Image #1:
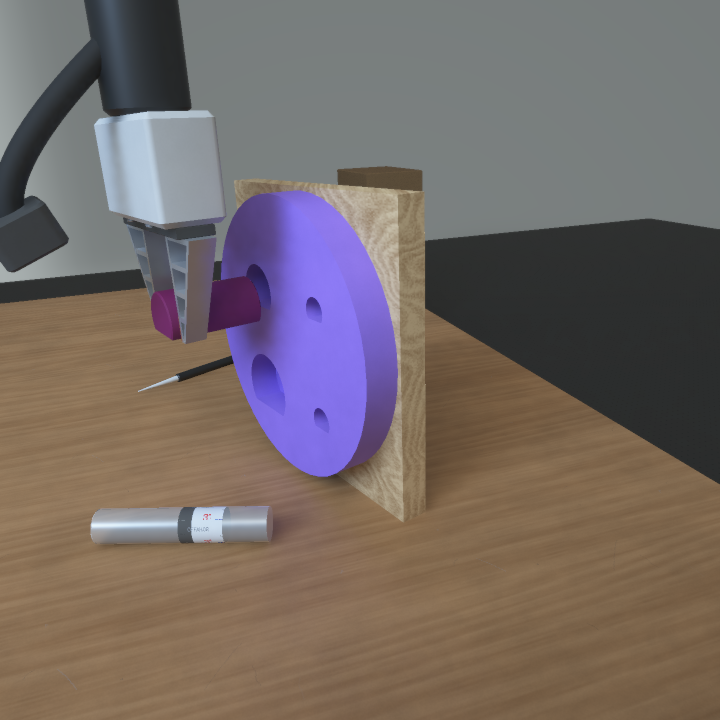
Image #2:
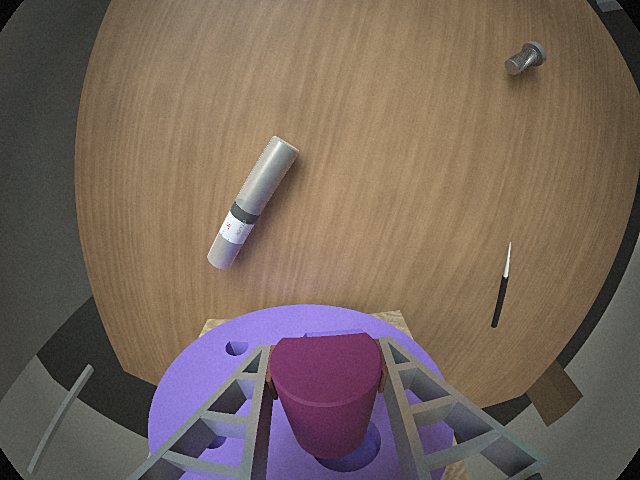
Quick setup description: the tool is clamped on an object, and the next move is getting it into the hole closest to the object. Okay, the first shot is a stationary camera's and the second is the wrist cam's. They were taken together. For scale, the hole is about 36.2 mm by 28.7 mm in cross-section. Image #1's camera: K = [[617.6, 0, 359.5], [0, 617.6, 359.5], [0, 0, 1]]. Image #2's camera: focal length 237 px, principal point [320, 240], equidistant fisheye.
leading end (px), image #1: [249, 301]
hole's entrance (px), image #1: [258, 290]
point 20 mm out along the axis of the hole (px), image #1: [230, 296]
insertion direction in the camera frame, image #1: [0.81, -0.23, 0.54]
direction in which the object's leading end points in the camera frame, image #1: [0.81, -0.23, 0.54]
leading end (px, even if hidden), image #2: [330, 428]
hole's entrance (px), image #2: [345, 441]
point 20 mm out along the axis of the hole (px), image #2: [346, 428]
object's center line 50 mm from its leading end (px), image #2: [326, 374]
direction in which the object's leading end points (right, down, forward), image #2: [0.05, 0.92, 0.38]
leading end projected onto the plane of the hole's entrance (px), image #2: [330, 434]
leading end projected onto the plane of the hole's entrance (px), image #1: [263, 299]

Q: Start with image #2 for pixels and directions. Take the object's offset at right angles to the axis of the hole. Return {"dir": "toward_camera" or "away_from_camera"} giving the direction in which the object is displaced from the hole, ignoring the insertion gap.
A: {"dir": "away_from_camera"}

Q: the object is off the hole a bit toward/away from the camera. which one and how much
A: away, 3.9 mm

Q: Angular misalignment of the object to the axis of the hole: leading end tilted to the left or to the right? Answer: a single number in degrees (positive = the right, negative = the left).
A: 0
